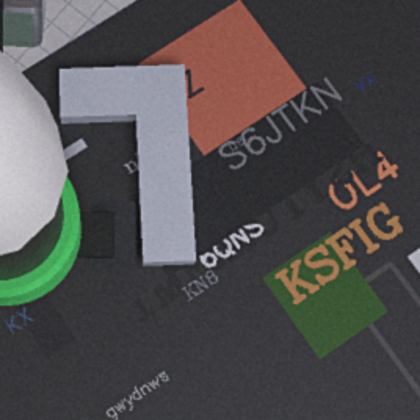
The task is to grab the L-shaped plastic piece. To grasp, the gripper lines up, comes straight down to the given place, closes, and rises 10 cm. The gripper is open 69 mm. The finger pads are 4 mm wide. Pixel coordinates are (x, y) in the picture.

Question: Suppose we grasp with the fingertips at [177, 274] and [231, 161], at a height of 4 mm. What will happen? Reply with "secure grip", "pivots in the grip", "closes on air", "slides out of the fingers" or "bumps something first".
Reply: slides out of the fingers
